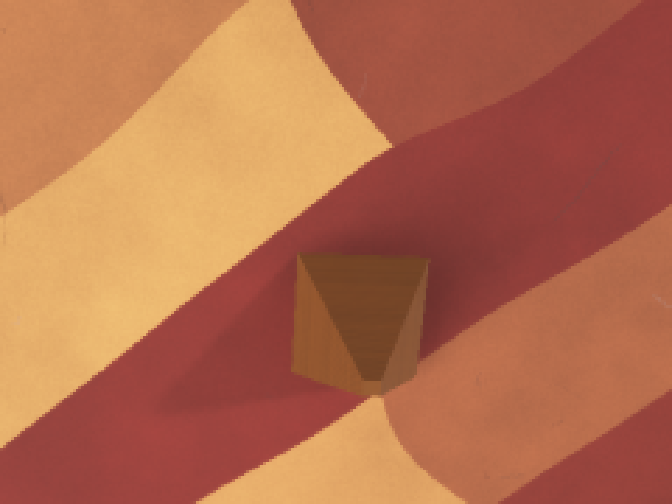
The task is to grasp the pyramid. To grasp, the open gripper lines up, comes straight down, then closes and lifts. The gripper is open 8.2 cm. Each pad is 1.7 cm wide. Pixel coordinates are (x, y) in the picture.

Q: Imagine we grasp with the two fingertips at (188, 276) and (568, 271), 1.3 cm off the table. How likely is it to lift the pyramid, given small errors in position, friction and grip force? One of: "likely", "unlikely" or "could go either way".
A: likely
